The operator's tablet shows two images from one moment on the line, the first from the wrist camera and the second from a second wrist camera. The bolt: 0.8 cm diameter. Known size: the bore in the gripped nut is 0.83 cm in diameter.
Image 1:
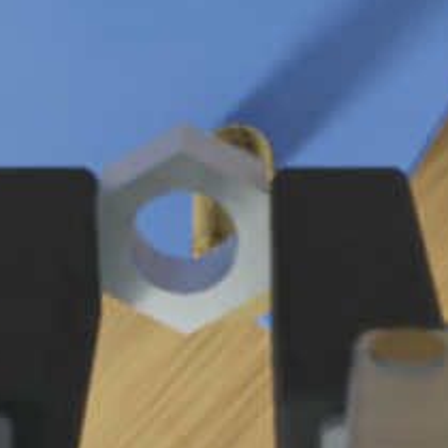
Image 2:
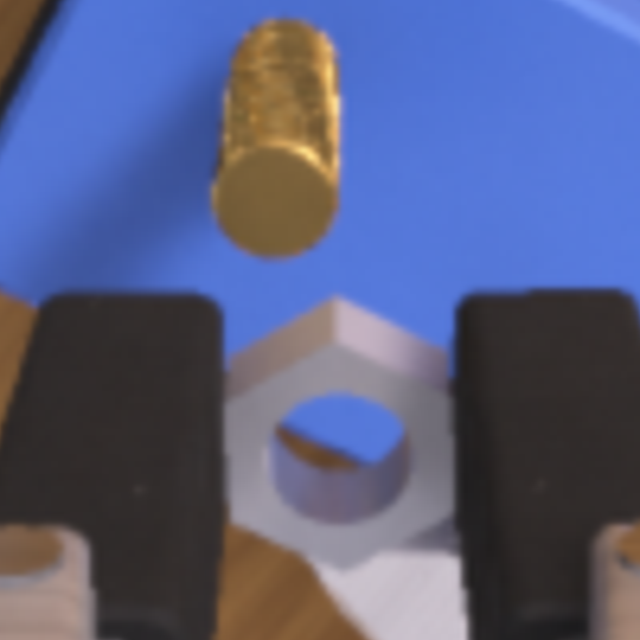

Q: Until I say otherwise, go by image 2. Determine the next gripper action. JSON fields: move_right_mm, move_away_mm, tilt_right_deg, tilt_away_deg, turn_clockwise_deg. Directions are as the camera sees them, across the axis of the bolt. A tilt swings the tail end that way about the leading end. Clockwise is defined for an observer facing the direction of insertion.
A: {"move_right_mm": -4.2, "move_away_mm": -10.0, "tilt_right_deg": 0, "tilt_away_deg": 0, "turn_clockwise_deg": 0}
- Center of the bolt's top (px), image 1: [235, 284]
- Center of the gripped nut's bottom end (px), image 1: [186, 208]
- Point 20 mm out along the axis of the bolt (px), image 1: [235, 401]
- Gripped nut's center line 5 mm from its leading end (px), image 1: [184, 234]
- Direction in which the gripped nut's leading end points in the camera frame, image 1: [0.00, -0.23, 0.97]
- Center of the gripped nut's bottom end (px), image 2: [339, 408]
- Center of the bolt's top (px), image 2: [274, 202]
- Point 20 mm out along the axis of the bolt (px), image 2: [265, 332]
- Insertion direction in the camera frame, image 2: [-0.02, -0.29, 0.96]
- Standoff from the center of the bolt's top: 8.0 mm
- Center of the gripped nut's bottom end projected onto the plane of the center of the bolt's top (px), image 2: [338, 354]
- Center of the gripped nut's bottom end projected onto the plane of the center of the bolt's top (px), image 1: [189, 171]
